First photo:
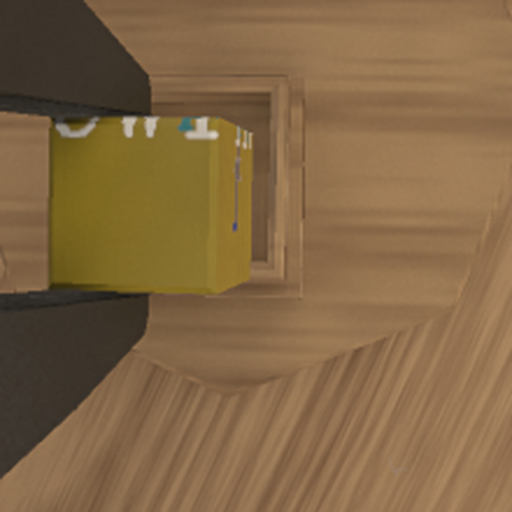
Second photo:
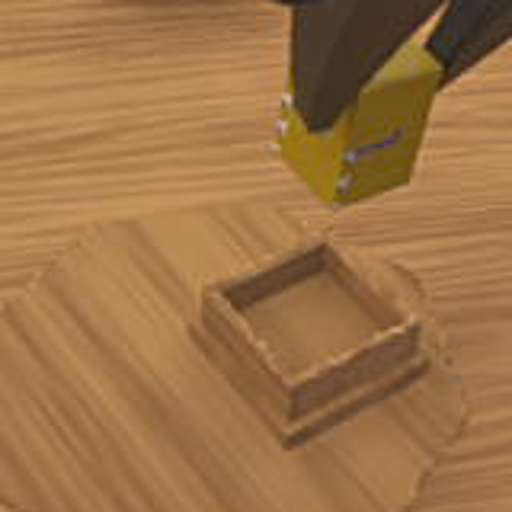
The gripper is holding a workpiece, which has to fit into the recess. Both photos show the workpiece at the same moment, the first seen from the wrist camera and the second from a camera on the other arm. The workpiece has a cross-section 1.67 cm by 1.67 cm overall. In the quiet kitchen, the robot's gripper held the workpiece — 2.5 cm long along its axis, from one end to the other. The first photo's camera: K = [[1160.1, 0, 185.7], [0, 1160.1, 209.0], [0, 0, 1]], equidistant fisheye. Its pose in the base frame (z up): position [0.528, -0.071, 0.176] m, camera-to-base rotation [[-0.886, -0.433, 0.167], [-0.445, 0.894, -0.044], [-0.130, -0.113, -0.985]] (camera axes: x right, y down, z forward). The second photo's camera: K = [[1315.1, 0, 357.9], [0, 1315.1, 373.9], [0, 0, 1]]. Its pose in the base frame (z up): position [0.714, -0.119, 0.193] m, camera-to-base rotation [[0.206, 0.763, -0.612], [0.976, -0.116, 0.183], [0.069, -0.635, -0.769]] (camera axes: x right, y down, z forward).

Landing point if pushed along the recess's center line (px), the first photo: (206, 227)
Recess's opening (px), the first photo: (182, 174)
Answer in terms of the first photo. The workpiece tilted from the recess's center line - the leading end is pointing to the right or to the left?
Right
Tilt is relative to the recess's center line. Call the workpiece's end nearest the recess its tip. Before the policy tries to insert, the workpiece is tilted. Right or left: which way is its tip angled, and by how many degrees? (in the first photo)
Right, 3 degrees
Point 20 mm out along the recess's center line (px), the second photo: (315, 222)
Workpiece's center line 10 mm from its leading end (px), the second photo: (351, 123)
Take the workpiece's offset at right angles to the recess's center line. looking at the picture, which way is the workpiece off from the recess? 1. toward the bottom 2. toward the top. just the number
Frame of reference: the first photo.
1
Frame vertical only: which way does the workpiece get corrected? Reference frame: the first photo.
Toward the top
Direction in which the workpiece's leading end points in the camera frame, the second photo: [-0.19, 0.64, 0.74]
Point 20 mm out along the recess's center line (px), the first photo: (161, 150)
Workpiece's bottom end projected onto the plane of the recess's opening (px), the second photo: (332, 275)
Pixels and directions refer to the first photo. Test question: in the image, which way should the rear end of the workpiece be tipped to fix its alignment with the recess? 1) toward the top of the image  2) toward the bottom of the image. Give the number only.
1
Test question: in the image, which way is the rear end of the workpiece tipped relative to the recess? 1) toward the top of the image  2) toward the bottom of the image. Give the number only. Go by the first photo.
2
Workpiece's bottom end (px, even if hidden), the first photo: (181, 205)
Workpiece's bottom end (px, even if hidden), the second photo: (340, 170)
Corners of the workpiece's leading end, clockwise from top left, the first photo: (118, 139), (247, 139), (245, 272), (116, 269)
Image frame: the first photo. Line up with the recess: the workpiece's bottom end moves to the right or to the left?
Left
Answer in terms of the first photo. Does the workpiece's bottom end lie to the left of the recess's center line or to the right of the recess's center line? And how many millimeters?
3.3 mm right
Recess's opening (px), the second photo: (311, 302)
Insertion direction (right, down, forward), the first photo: [0.13, 0.11, 0.98]
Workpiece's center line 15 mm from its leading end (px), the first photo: (153, 204)
